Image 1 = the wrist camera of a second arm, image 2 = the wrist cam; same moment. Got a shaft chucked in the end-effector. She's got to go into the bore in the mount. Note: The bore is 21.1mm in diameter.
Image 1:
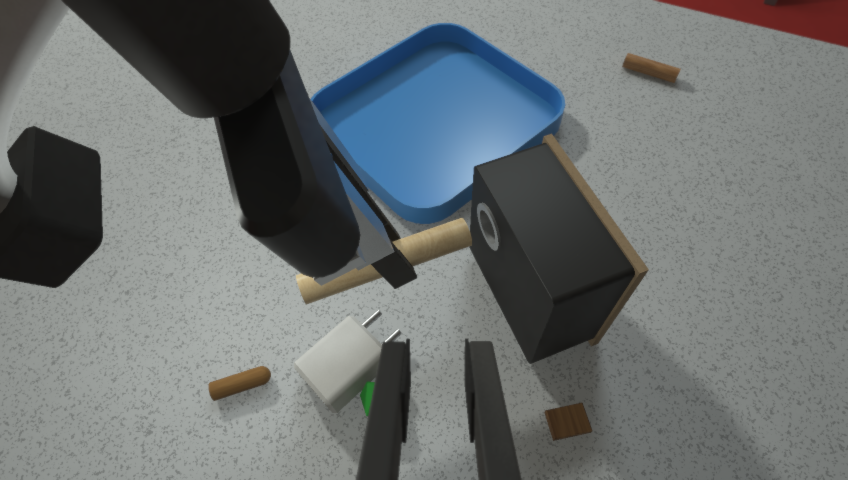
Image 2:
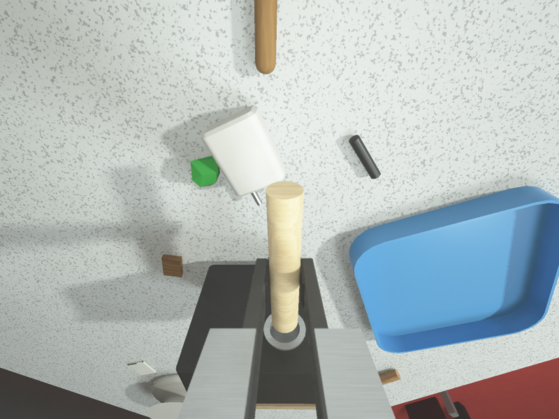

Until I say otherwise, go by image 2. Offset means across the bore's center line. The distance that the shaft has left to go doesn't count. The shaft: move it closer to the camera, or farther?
Farther

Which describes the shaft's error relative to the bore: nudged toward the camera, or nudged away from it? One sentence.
It's nudged toward the camera.

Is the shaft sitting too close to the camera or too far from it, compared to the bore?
Too close
